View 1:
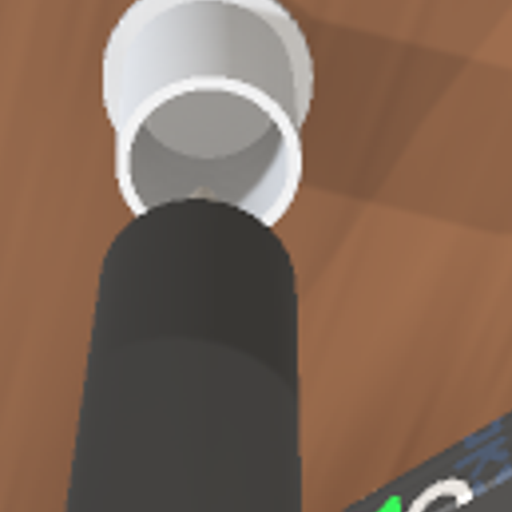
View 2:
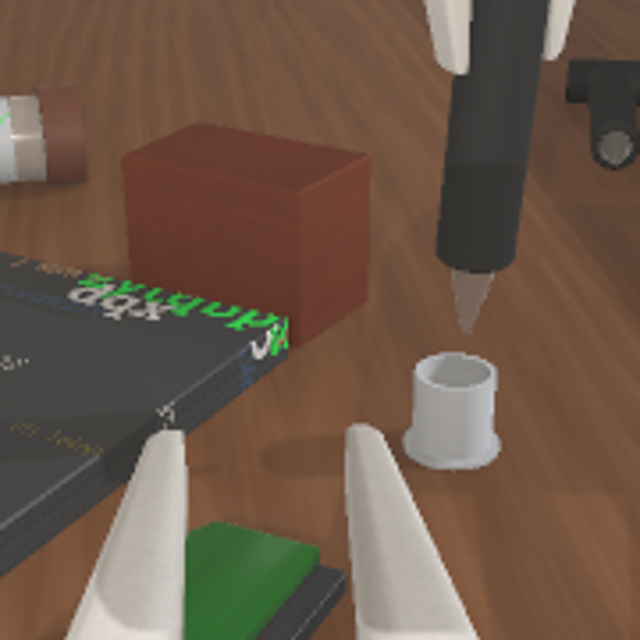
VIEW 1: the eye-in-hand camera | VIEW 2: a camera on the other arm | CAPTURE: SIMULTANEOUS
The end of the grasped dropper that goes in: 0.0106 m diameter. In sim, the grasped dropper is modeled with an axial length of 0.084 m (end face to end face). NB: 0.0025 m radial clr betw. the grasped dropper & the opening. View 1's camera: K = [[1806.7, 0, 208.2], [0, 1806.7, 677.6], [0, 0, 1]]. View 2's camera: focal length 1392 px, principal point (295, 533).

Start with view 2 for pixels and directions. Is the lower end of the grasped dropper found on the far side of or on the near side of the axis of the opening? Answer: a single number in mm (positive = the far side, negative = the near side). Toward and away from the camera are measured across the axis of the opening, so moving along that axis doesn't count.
-1.7

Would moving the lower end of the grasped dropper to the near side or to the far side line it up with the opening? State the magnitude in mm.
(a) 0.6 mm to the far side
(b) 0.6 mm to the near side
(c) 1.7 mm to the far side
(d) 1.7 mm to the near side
c

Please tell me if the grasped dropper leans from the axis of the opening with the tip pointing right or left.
Left

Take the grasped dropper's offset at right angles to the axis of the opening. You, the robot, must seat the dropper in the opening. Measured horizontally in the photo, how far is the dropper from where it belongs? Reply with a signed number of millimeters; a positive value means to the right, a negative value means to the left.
+1.6 mm

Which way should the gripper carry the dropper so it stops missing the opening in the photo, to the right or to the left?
It should carry it to the left.

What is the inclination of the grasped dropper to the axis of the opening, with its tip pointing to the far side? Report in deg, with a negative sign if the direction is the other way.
+1

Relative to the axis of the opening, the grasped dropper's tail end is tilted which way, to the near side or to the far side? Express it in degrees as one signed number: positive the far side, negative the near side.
-1

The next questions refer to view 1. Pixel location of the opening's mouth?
(208, 165)

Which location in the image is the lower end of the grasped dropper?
(203, 197)

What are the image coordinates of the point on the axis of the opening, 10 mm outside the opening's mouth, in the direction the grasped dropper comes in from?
(209, 215)

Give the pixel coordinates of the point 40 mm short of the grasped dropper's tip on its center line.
(188, 432)

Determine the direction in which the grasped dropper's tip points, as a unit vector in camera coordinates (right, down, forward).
[0.03, -0.65, 0.76]

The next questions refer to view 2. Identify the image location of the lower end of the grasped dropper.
(465, 330)

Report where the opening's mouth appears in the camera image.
(455, 371)

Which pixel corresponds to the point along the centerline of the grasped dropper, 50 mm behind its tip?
(492, 102)

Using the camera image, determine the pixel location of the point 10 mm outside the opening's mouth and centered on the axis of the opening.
(458, 330)

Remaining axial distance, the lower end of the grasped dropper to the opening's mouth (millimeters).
10.8 mm

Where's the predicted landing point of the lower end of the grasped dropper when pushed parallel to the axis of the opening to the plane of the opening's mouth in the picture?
(462, 375)

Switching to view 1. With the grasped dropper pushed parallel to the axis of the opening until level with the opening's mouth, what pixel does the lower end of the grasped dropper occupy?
(202, 143)
